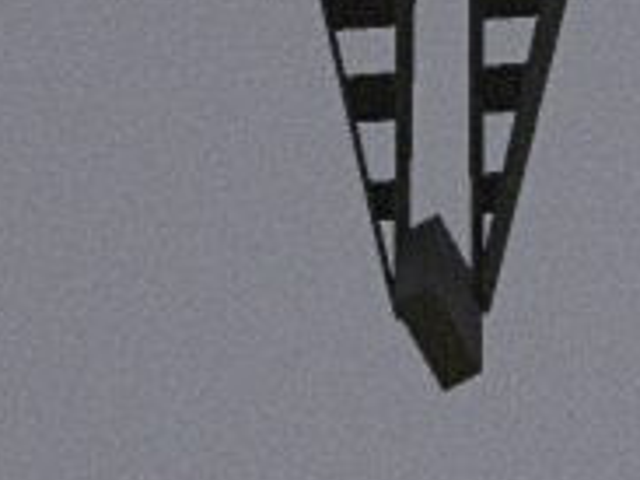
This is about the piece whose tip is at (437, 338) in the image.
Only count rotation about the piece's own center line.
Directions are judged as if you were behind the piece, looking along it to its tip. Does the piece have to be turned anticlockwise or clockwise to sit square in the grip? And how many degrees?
23° anticlockwise
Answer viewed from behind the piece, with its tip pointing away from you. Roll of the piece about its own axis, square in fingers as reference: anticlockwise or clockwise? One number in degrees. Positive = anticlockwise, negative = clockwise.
-23
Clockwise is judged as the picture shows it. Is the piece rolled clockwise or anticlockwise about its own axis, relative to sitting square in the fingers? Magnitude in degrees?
23° anticlockwise
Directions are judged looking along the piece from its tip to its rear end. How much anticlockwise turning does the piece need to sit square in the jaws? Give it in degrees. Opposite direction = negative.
-23
